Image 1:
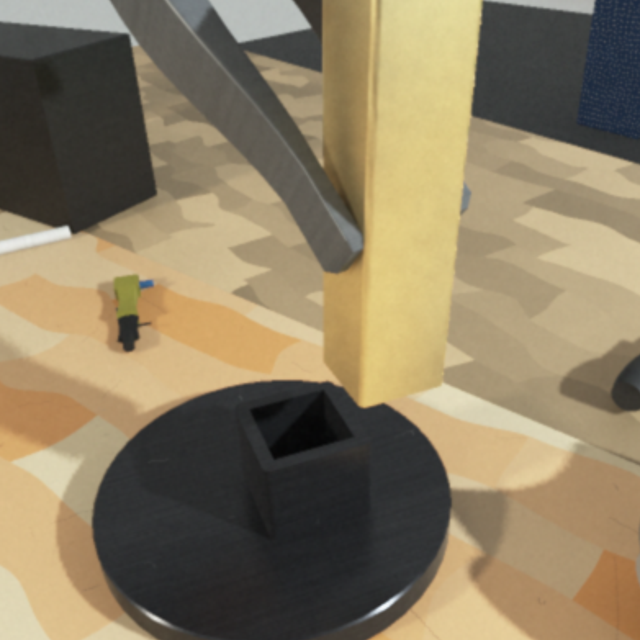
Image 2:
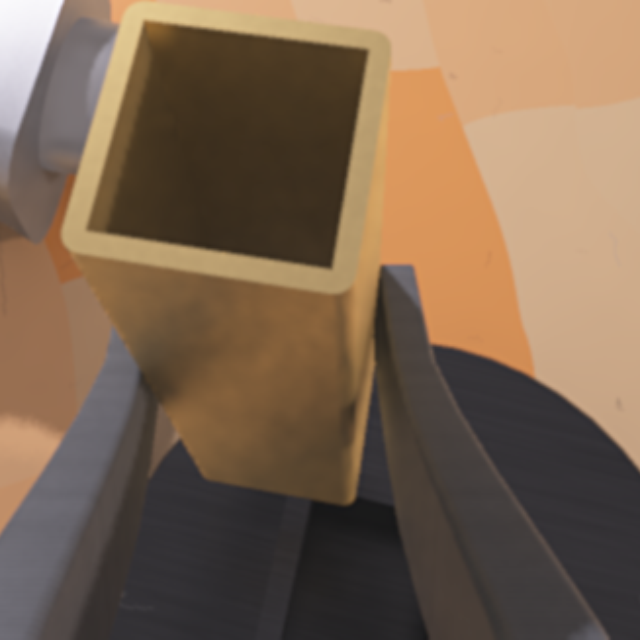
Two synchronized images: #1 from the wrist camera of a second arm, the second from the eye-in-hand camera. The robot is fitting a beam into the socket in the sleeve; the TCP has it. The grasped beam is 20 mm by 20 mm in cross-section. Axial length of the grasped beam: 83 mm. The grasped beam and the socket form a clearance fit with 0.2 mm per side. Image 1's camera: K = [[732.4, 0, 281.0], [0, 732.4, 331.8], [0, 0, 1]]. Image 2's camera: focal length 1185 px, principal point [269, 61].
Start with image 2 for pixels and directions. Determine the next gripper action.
Swing the beam's back end 2.4 degrees to the right, pivoting on its tip. Twist it 3.2 degrees clockwise, as seen from its back end. Shift the beam 10.9 mm to the right and 18.0 mm toward the bottom of the picture. Then push it straight in.

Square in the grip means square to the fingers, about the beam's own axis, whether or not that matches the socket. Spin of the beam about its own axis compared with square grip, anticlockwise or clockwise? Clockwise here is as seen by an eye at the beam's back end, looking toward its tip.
clockwise

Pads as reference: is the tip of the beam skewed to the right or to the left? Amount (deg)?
3.6 degrees right

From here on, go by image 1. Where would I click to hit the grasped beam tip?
[381, 371]

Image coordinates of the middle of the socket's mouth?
[300, 422]

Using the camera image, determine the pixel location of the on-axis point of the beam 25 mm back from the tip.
[386, 270]

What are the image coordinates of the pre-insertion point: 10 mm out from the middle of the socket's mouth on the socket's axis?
[297, 390]

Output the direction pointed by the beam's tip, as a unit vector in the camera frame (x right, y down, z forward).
[0.03, 0.85, 0.53]

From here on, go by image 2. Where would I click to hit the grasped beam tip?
[289, 413]

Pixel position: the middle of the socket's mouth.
[369, 578]

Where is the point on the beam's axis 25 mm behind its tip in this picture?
[278, 361]

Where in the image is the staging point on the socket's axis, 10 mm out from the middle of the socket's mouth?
[373, 571]

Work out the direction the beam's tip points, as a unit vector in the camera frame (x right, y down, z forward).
[0.06, 0.49, 0.87]

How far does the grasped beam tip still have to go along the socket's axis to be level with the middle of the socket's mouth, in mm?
21.1 mm

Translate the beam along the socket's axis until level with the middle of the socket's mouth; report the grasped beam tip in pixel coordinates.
[290, 445]

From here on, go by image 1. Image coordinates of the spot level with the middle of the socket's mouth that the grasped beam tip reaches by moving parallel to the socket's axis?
[380, 444]
